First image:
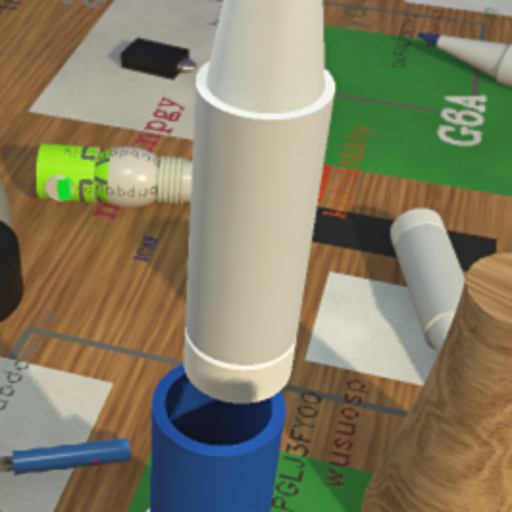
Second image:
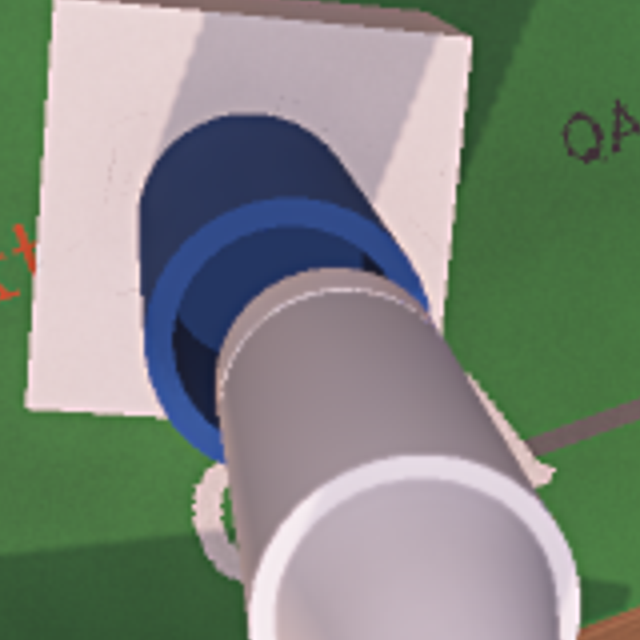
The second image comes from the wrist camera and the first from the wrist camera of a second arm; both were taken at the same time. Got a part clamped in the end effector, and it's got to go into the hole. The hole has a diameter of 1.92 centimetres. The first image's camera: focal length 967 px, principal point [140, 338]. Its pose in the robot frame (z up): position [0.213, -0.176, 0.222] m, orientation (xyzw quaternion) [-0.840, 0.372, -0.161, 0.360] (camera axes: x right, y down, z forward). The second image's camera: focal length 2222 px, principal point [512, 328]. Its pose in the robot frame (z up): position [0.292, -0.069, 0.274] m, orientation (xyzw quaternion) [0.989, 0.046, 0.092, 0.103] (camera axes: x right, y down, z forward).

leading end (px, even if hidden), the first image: [237, 367]
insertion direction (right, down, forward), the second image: [-0.17, -0.21, 0.96]
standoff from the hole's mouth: 8.1 mm
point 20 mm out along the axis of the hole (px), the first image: [225, 321]
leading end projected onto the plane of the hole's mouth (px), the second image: [323, 357]
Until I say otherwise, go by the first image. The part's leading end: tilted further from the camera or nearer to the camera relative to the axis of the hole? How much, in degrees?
further, 1°
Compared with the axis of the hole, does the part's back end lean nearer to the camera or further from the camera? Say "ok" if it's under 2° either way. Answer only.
ok
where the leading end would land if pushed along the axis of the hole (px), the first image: [233, 399]
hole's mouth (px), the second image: [290, 340]
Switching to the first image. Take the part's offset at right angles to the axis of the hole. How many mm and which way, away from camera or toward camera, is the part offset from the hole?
1.7 mm away from the camera.
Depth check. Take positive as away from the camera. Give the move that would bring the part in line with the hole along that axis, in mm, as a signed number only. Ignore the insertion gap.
-1.7
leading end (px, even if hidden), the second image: [332, 379]
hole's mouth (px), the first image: [218, 404]
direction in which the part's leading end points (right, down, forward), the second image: [-0.16, -0.22, 0.96]
